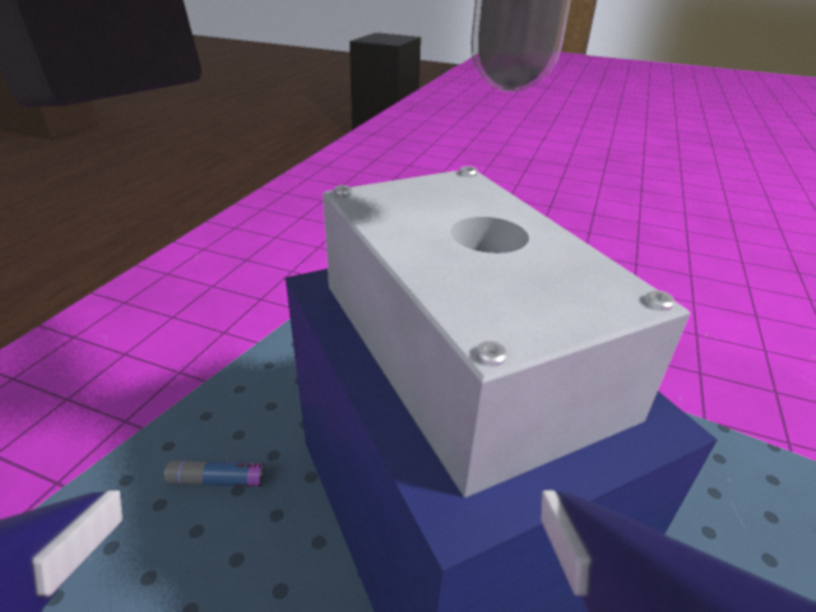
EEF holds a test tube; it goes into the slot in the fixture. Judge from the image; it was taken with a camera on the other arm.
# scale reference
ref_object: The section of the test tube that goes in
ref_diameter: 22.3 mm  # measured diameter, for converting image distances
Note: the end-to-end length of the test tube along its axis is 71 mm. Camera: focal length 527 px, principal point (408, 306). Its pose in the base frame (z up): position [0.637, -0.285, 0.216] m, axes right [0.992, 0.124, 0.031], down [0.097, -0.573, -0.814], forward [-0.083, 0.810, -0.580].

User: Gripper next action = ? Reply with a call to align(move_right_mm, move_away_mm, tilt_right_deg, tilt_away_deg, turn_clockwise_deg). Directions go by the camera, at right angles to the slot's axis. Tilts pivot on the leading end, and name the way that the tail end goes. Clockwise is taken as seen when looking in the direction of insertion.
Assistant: align(0.0, -0.1, 0, 0, 0)
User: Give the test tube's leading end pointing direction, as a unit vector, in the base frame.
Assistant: [-0.01, 0.00, -1.00]
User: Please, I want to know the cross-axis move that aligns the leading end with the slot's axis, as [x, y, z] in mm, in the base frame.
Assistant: [0.0, -0.1, 0.0]
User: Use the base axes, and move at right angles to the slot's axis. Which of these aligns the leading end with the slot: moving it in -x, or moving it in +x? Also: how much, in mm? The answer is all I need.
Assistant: 0.0 mm
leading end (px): (509, 89)
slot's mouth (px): (489, 233)
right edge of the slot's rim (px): (529, 238)
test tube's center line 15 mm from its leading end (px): (518, 25)
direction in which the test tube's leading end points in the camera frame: [-0.04, 0.81, 0.58]
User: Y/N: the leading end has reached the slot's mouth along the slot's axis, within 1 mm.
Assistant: no
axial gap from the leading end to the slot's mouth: 41.8 mm
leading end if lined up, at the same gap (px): (509, 90)
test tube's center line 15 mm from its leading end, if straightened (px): (517, 25)
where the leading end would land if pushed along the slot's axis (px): (489, 233)
